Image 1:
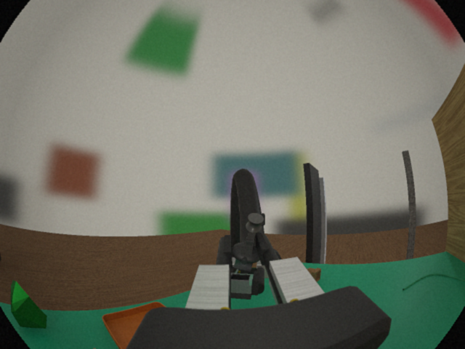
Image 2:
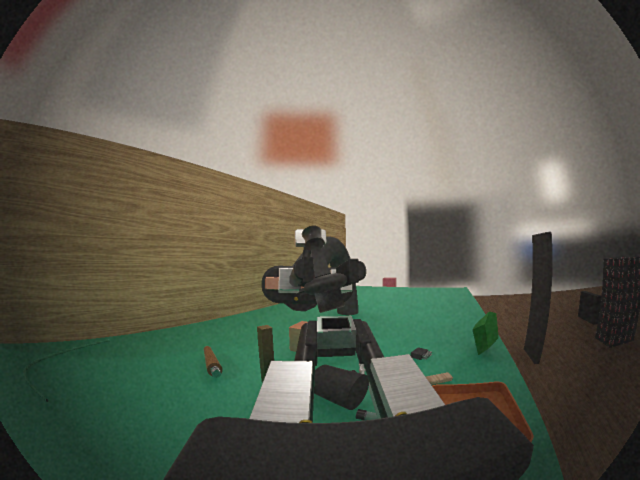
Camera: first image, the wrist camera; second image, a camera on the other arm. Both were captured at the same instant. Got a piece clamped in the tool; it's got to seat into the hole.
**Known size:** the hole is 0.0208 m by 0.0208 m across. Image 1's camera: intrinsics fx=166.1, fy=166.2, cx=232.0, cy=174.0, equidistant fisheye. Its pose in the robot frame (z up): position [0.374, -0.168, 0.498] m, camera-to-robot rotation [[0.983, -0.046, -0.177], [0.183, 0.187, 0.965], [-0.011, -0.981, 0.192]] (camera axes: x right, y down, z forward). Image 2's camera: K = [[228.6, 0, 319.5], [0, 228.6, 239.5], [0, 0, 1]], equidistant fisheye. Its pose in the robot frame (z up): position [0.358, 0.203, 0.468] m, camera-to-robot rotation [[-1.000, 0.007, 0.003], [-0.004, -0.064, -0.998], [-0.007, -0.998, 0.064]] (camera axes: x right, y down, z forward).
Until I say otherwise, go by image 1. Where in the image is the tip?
(242, 266)
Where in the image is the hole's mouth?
(240, 276)
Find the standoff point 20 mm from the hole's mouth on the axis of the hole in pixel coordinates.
(240, 261)
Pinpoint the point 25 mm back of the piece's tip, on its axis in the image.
(247, 249)
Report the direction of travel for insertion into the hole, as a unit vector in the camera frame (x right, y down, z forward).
[-0.03, 0.95, -0.30]
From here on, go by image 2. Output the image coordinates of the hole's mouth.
(335, 323)
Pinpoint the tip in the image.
(332, 309)
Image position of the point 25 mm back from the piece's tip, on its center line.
(324, 279)
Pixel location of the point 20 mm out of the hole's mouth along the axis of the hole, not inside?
(335, 300)
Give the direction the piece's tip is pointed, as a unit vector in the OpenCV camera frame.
[0.26, 0.93, -0.28]
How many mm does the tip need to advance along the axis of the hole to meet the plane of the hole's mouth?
13 mm
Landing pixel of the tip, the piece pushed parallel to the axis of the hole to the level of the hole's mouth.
(332, 324)
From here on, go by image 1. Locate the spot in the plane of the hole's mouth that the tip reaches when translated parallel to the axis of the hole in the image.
(242, 276)
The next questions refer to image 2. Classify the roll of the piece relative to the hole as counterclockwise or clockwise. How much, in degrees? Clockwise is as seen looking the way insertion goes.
0°
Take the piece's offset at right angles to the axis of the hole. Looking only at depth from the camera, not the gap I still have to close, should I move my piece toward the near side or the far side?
Toward the far side.
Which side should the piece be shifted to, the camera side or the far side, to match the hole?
The far side, 3 mm.
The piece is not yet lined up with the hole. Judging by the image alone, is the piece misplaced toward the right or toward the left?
Toward the left
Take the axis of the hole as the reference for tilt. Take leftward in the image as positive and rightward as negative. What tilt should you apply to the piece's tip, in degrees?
15°
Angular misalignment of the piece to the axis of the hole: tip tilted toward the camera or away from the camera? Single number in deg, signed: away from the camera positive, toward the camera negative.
-19
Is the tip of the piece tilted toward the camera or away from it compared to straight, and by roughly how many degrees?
Toward the camera, 19°
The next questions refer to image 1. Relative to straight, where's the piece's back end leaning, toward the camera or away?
It's leaning toward the camera.
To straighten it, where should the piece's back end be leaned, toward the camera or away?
It should be leaned away from the camera.
